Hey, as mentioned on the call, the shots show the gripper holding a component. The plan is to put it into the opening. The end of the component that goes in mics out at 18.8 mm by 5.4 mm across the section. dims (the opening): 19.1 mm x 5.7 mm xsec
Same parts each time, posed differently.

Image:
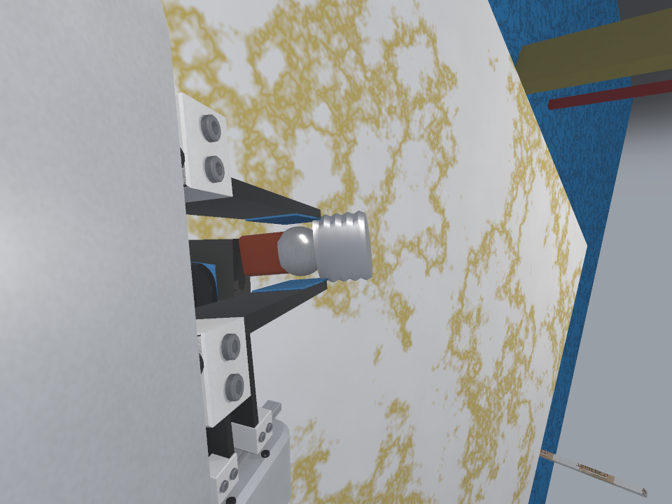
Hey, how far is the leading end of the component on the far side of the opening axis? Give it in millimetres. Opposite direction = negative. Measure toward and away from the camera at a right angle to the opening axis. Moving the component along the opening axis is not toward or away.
0.0
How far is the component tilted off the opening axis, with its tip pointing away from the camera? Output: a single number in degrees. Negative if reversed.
-6
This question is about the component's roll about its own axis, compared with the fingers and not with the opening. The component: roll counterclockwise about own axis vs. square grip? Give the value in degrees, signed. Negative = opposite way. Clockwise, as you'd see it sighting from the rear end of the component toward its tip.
9
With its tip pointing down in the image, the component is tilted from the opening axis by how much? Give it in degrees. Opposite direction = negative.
4
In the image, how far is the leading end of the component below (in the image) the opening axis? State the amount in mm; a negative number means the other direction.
-5.6

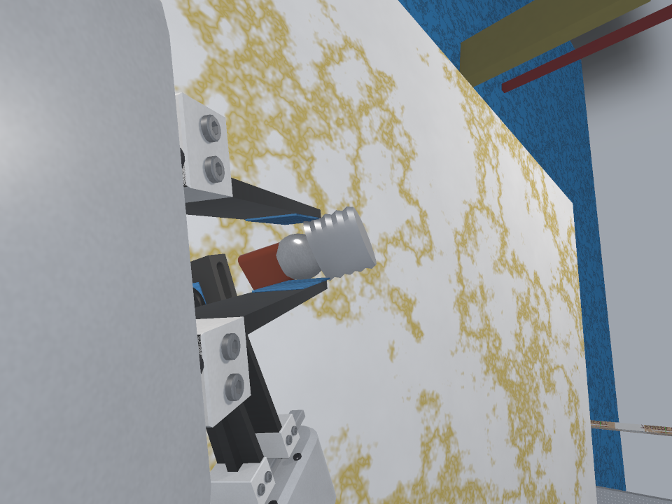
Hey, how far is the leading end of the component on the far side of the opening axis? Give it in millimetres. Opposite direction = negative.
-8.8
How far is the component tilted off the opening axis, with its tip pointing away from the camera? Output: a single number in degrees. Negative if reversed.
-3
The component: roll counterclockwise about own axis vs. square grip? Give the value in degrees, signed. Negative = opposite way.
27
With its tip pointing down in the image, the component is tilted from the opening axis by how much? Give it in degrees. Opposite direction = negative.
-1
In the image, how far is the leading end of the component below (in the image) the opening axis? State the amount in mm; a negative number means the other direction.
0.2

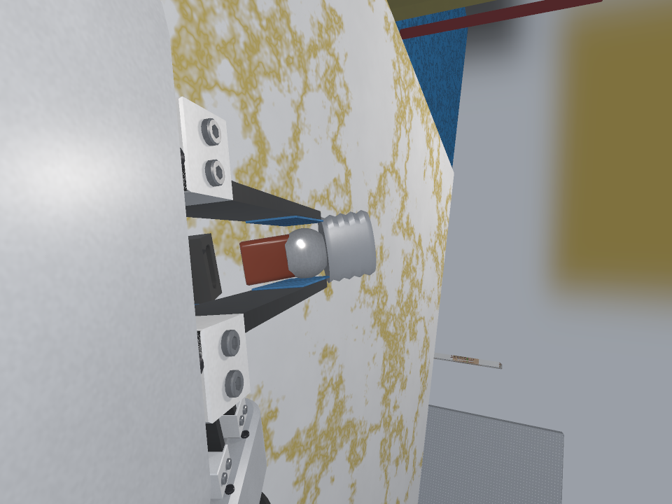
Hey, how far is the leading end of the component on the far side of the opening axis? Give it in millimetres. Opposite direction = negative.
-2.1
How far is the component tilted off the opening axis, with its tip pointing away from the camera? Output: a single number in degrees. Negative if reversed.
-18
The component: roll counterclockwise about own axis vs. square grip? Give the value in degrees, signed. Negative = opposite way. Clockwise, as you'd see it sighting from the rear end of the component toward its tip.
6
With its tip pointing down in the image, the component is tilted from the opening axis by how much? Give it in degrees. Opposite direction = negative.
3
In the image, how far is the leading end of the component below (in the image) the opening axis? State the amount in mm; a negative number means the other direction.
0.4

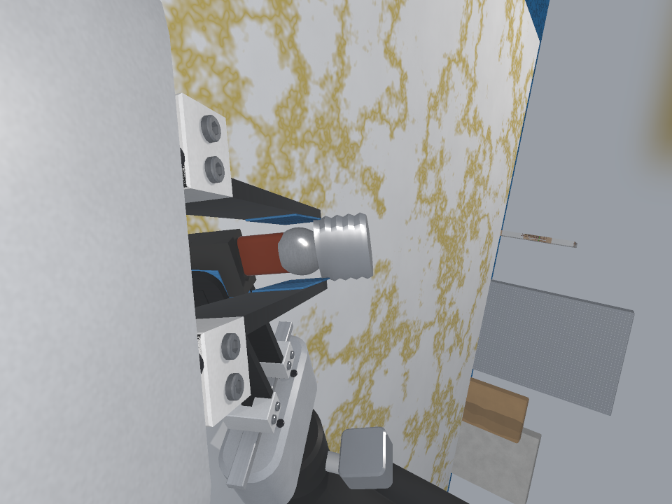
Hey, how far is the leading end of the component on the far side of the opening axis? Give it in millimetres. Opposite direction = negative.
-0.7
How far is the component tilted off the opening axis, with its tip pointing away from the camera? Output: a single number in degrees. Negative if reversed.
-4
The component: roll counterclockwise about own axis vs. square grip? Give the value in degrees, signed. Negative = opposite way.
21
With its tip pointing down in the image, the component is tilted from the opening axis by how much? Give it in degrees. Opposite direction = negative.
0
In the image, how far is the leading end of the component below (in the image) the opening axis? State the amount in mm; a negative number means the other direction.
-2.6

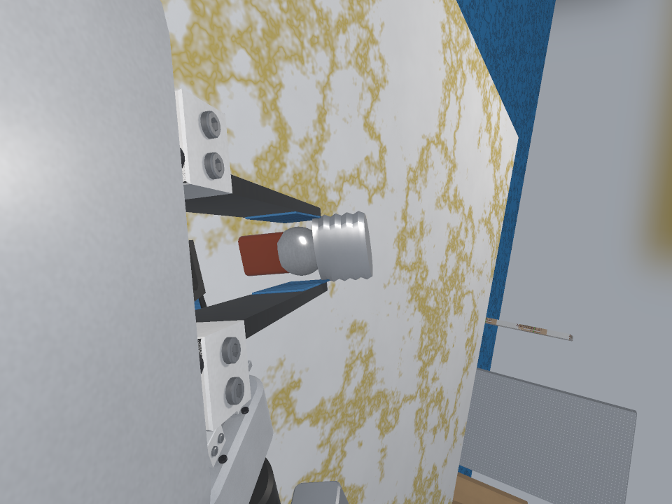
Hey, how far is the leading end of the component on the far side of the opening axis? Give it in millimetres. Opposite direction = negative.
-1.5
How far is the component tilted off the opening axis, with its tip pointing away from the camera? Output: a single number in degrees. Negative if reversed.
0
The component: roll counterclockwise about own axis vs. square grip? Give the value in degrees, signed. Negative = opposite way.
15
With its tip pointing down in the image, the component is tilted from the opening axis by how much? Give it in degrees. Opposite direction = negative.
0
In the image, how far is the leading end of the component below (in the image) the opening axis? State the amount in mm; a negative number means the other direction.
-5.0
